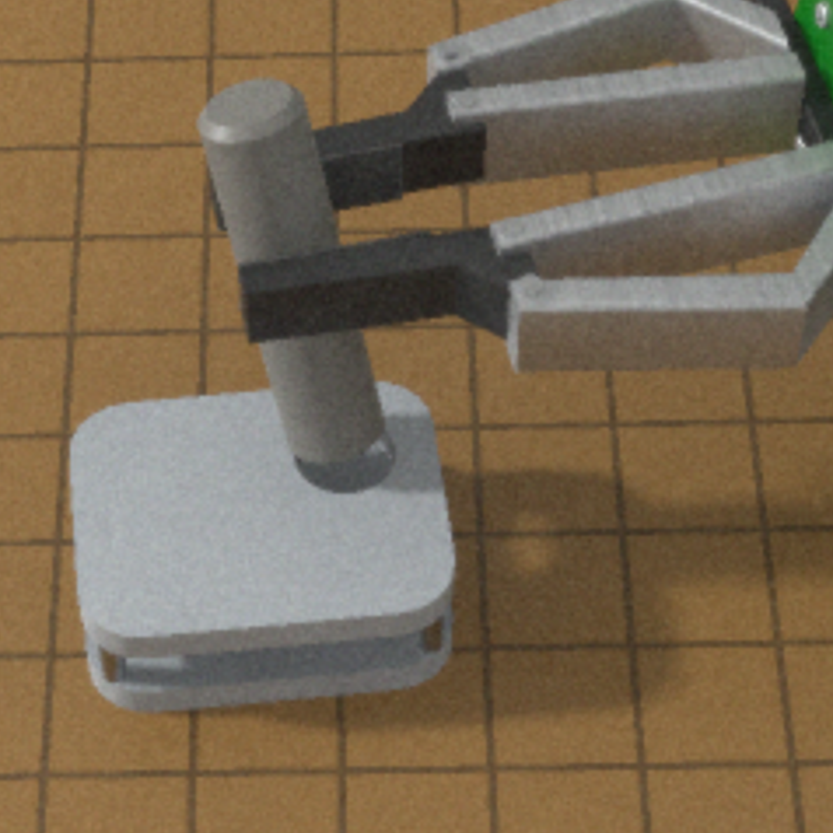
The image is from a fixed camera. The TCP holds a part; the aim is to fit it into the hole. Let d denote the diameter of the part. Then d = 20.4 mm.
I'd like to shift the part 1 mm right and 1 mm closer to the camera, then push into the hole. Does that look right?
Not yet. Swing the part's top 11° right and 13° closer to the camera, pivoting on its tip. Then make that move, and slide it straight in.
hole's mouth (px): (345, 454)
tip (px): (337, 439)
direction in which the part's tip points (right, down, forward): [0.23, 0.70, 0.67]
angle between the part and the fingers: 98°
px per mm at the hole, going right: 4.9
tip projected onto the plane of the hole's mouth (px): (338, 452)
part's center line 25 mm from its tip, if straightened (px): (335, 355)
